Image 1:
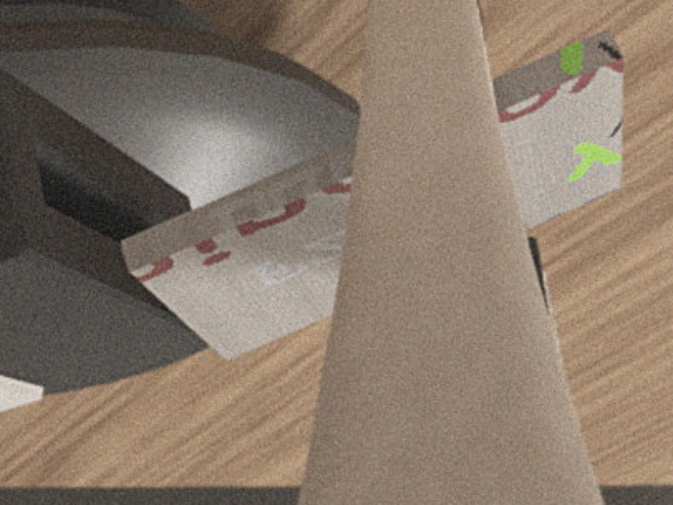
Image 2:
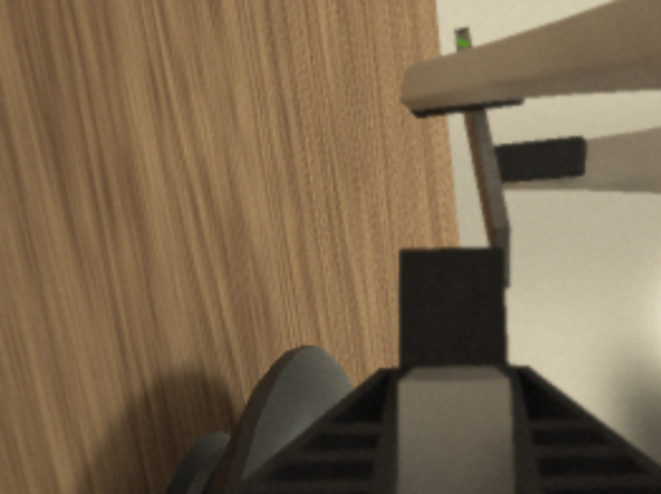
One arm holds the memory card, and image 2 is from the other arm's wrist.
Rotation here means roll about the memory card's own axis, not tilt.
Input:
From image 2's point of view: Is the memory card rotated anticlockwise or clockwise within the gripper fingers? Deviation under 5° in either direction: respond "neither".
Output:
clockwise
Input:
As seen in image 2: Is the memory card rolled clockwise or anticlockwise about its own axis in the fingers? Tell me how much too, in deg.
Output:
23° clockwise
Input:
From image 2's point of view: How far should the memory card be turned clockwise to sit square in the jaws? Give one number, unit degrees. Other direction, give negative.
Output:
-23
